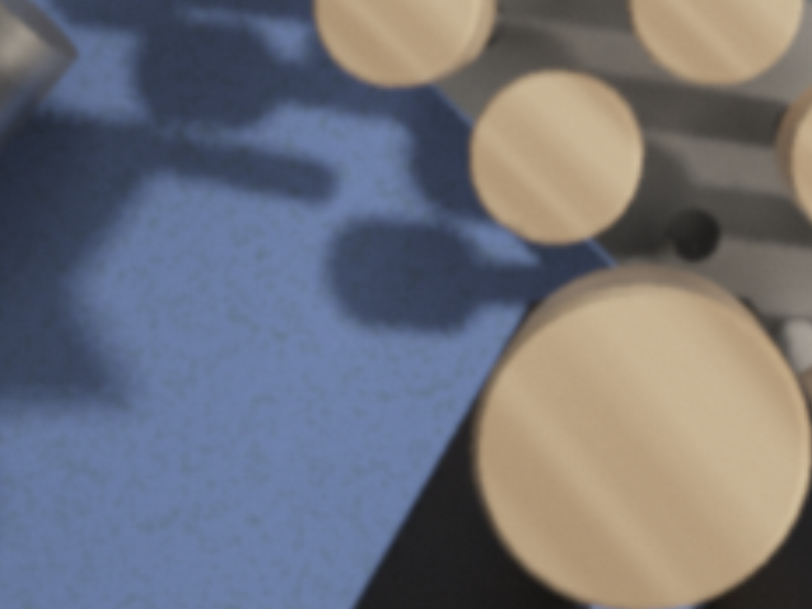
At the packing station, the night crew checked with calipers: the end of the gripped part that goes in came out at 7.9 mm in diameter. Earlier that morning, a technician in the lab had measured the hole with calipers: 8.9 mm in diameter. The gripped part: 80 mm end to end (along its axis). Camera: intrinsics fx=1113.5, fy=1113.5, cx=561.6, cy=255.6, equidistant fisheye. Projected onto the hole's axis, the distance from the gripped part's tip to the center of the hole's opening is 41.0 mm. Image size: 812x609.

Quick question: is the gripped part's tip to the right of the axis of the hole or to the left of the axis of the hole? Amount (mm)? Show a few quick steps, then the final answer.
Leading end at x=639, y=288, hole at x=693, y=235
Gap along the axis ≈ 41.0 mm
Pushed straight in, it lands at x=642, y=237
Its miss has a component of 50.7 px left
Scale that way ≈ 6.18 px/mm
Offset = 50.7 / 6.18 = 8.2 mm
Answer: 8.2 mm left
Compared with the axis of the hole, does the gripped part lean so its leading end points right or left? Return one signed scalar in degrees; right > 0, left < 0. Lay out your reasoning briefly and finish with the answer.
Leading end at x=639, y=288
50 mm back along its center line: x=640, y=359
If it were straight, that would be at x=630, y=409
The difference has a component of 8.6 px right
At about 12.26 px/mm, that's 8.6 / 12.26 = 0.7 mm
Its rear end leans asin(0.7 / 50) = 1° that way, so its leading end points left
Answer: -1
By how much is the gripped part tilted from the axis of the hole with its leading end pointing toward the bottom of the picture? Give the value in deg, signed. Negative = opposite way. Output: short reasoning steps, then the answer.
Leading end at x=639, y=288
50 mm back along its center line: x=640, y=359
If it were straight, that would be at x=630, y=409
The difference has a component of 49.7 px toward the top of the picture
At about 11.75 px/mm, that's 49.7 / 11.75 = 4.2 mm
Its rear end leans asin(4.2 / 50) = 5° that way, so its leading end points toward the bottom of the picture
Answer: 5
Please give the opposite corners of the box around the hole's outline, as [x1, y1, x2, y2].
[666, 208, 720, 262]
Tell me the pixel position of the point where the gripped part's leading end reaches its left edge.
x=612, y=287
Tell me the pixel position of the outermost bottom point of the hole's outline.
x=693, y=262
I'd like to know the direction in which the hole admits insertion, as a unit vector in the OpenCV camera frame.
[0.08, -0.17, 0.98]
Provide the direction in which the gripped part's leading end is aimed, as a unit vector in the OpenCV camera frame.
[0.07, -0.09, 0.99]
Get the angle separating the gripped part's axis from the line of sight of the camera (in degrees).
7
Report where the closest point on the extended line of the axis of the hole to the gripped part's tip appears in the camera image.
x=704, y=285
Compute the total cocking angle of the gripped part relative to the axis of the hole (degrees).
5
